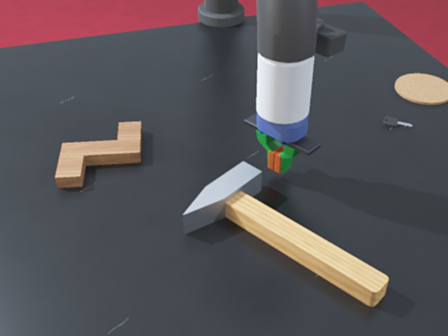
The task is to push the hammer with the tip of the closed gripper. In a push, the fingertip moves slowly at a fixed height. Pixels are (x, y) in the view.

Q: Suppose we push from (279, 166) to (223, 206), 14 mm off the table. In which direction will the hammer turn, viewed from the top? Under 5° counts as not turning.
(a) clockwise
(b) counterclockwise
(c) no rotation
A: c
